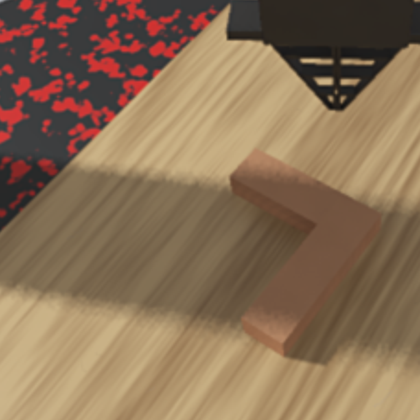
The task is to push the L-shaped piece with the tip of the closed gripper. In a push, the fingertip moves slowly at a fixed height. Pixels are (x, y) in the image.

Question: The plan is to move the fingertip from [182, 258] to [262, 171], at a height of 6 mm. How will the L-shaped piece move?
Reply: It slides, and turns clockwise by about 20° (seen from above).
